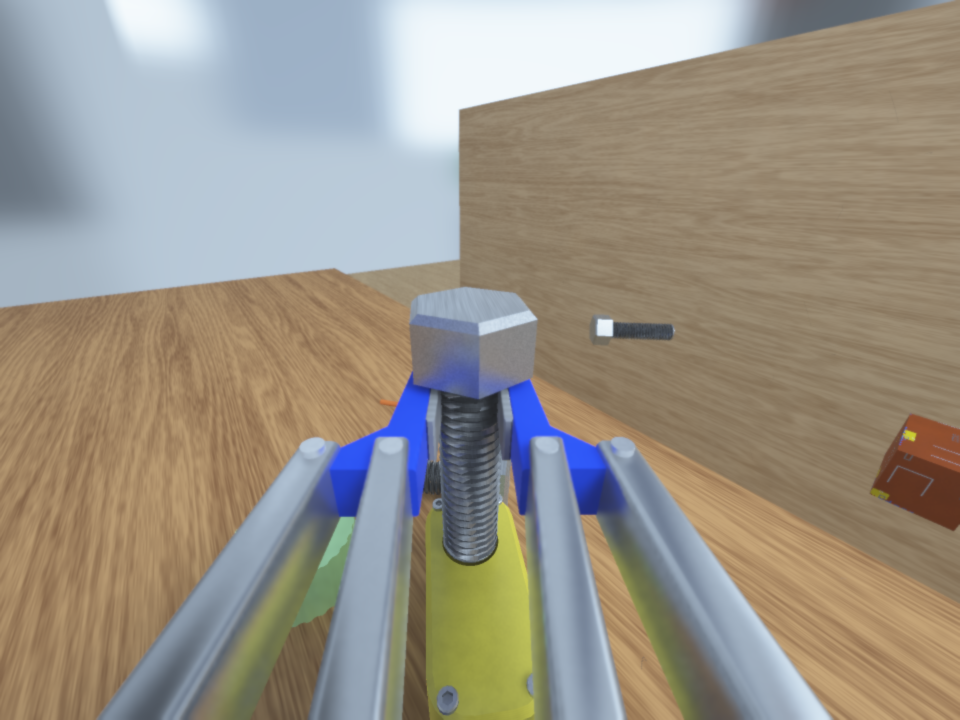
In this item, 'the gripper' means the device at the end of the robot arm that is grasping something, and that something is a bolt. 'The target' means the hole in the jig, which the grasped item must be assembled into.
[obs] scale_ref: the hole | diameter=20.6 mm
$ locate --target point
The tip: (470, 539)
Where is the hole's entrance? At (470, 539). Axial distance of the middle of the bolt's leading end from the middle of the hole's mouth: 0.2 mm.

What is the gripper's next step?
It's lined up and straight, so slide it straight in.
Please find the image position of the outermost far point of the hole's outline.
(470, 516)
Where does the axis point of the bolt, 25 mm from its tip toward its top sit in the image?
(470, 488)
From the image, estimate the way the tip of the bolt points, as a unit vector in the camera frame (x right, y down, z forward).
[-0.01, 0.90, 0.44]
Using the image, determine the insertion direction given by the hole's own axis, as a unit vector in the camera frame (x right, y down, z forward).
[-0.01, 0.90, 0.44]
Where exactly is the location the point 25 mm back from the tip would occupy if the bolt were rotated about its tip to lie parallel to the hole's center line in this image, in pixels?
(470, 488)
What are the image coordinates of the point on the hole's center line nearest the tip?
(470, 539)
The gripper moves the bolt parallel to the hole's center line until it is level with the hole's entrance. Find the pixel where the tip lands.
(470, 539)
